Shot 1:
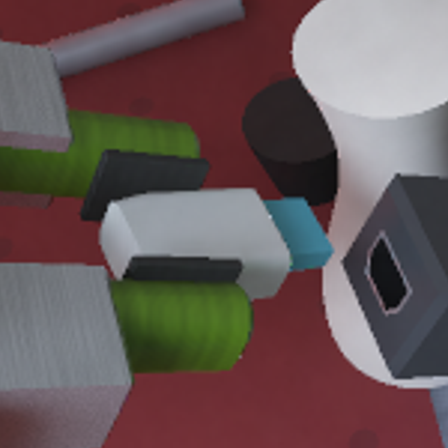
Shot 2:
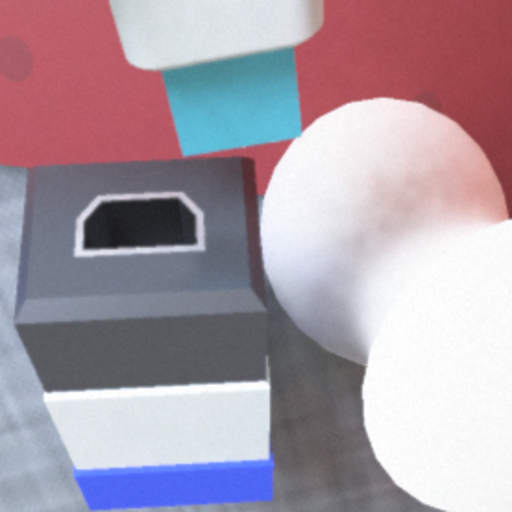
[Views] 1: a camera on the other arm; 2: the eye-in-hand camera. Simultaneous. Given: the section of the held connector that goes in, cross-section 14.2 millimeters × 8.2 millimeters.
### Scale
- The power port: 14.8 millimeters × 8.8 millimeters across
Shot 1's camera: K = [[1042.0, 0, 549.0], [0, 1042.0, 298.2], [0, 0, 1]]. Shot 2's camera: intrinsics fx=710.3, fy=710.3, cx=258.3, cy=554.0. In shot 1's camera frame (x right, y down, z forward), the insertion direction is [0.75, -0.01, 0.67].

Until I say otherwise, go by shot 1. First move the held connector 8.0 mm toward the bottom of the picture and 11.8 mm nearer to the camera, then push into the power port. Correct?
Not yet. Tilt the held connector's tail end 6° toward the top of the picture and 5° further from the camera, pivoting on its tip. Then make that move, and guide it straight in.
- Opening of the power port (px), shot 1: [386, 276]
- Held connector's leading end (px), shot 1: [312, 236]
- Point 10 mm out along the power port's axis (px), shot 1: [343, 276]
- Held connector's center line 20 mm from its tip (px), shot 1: [223, 245]
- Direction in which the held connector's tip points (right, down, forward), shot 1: [0.69, -0.13, 0.72]
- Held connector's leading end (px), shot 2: [241, 125]
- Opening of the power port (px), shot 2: [140, 223]
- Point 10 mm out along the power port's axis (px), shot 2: [126, 153]
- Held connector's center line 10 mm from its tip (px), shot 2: [226, 37]
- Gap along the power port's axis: 10.3 mm
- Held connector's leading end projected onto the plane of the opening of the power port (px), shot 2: [243, 198]
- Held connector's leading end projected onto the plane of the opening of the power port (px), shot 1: [356, 238]
